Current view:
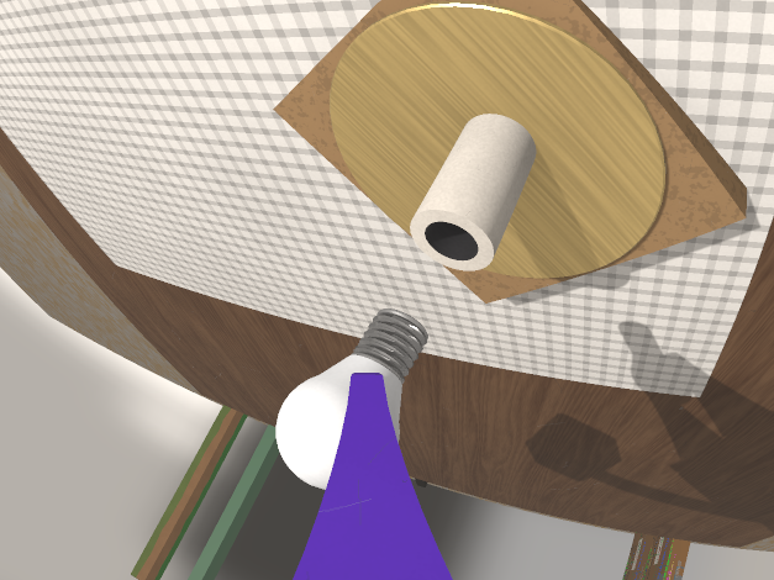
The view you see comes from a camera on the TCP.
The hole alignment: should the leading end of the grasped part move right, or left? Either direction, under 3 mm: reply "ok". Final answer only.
ok

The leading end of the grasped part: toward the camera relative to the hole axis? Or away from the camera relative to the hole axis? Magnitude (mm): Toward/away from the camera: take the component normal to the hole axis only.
toward, 0.4 mm

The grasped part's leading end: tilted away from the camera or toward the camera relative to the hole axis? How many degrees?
toward, 2°

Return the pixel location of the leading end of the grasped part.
(403, 324)

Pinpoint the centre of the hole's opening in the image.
(451, 241)

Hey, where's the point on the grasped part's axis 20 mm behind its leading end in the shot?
(353, 406)

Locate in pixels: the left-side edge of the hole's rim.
(425, 228)

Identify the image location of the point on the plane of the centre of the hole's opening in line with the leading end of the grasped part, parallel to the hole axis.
(448, 239)
